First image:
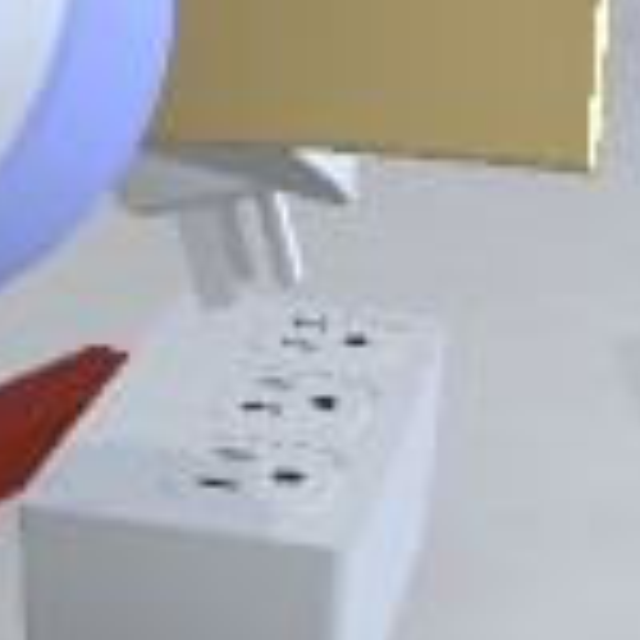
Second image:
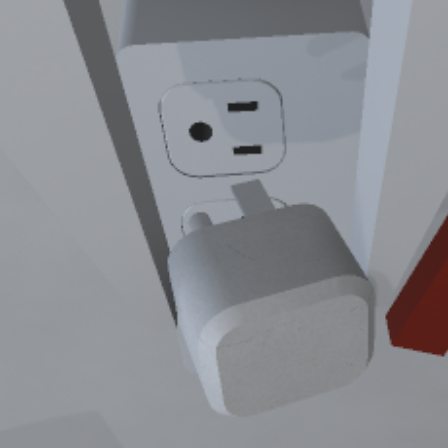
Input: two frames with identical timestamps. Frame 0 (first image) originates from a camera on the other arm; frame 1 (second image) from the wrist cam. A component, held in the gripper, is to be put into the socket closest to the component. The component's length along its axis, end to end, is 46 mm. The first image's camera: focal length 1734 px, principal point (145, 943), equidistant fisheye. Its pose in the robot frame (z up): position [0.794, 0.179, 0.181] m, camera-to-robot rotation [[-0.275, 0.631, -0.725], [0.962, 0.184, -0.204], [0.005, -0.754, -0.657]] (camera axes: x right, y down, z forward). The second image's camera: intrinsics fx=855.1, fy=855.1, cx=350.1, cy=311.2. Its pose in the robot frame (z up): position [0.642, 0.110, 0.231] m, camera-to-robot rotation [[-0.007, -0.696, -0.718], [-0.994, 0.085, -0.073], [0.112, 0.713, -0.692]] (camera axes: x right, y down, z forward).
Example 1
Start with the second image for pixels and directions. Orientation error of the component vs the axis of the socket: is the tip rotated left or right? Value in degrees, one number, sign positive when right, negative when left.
-16
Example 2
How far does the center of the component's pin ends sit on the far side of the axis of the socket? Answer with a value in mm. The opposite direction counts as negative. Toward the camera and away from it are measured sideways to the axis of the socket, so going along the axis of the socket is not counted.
-2.4
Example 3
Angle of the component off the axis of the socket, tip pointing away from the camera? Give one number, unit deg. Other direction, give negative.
2
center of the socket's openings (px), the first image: (254, 472)
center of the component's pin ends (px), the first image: (259, 289)
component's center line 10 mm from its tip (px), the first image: (244, 233)
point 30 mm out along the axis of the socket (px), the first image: (260, 314)
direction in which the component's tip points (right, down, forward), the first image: [0.26, 0.77, 0.58]
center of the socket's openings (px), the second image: (224, 130)
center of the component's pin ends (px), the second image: (224, 213)
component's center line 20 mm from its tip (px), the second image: (252, 270)
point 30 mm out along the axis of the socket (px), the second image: (226, 206)
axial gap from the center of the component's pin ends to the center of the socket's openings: 35.4 mm
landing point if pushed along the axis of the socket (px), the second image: (223, 122)
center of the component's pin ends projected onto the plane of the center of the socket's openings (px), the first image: (252, 478)
